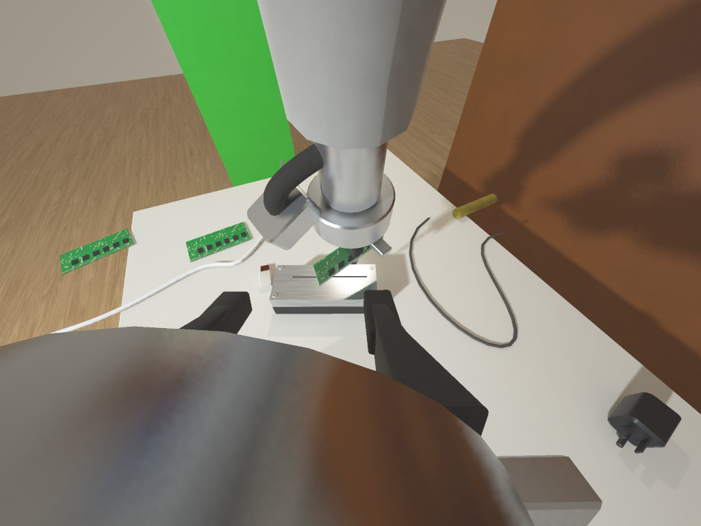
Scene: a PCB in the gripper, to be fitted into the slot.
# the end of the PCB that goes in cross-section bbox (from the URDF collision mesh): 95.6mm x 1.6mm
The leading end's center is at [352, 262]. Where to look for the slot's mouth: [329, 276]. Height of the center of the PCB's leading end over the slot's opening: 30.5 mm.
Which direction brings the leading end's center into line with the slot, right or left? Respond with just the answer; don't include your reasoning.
left
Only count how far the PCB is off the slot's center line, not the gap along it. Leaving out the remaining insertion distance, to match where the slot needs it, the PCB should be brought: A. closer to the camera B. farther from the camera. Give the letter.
B
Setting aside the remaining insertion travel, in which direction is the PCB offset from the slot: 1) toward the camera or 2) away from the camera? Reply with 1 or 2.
1
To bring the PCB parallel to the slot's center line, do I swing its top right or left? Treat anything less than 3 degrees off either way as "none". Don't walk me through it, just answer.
none
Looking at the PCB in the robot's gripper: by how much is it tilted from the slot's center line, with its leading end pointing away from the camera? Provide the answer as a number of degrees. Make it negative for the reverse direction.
11
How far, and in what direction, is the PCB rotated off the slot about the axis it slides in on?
39 degrees counterclockwise
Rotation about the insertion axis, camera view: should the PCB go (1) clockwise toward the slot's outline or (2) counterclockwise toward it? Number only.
1
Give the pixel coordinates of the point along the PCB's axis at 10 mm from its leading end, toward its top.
[352, 258]
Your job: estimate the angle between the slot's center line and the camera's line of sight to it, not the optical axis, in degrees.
36 degrees
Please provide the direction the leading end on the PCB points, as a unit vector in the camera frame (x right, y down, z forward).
[0.00, 0.45, 0.90]
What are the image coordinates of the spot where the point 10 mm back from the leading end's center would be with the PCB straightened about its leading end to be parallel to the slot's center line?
[352, 256]
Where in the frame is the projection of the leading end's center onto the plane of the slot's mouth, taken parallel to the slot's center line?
[352, 277]
